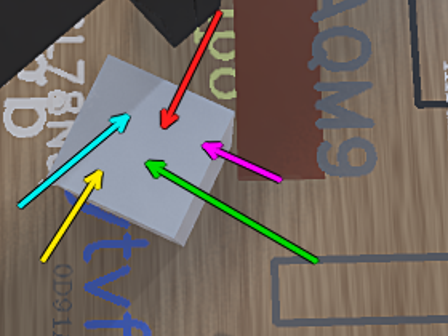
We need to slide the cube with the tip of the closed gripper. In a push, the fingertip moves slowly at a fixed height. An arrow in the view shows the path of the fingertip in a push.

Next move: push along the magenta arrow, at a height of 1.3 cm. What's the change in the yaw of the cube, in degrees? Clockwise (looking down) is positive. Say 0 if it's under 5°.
-17
